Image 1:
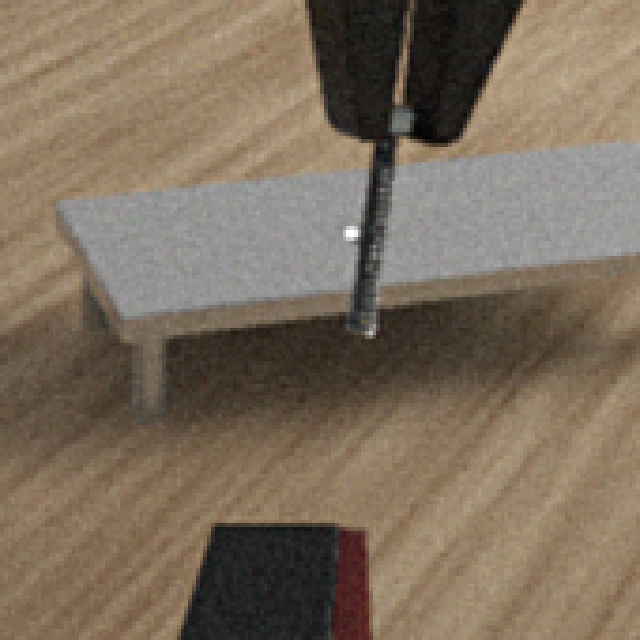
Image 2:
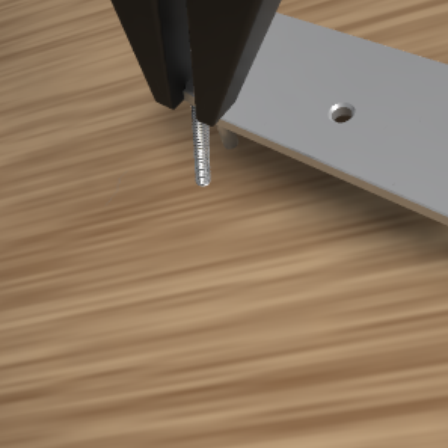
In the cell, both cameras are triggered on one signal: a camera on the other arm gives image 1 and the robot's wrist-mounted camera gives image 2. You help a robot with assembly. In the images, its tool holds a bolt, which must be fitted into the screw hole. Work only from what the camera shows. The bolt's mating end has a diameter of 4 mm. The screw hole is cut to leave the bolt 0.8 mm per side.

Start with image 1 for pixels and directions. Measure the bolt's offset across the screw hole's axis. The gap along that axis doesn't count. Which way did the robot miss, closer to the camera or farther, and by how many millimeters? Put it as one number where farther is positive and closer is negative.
-41.6 mm

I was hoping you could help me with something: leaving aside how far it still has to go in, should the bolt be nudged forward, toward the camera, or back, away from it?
back

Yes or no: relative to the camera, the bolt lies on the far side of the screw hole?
No

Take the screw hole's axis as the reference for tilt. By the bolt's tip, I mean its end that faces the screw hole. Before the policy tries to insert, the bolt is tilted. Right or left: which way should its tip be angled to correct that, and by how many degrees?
Right, 5 degrees

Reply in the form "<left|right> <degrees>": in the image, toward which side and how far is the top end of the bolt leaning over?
right 5

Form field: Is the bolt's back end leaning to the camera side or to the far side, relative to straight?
The back end leans 14° to the far side.

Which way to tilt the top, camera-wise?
Toward the camera.
